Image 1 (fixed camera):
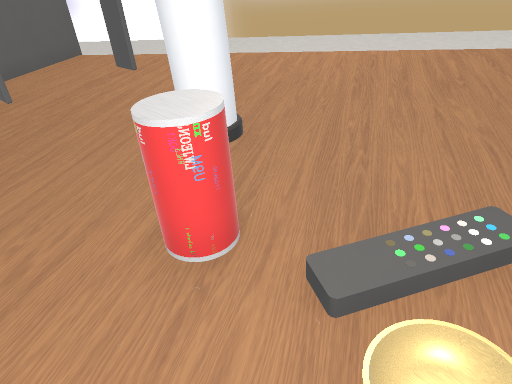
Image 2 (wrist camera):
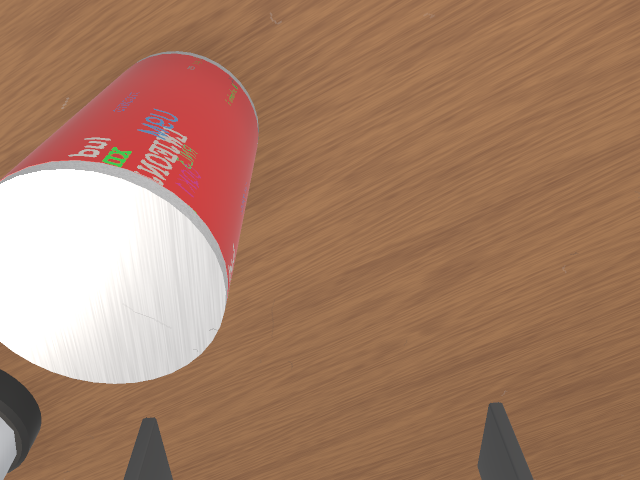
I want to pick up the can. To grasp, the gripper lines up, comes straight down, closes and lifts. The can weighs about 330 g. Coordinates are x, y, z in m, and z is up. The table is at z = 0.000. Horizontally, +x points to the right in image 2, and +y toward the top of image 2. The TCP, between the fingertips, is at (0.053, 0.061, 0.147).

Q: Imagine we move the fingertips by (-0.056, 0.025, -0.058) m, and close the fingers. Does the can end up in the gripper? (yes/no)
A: yes
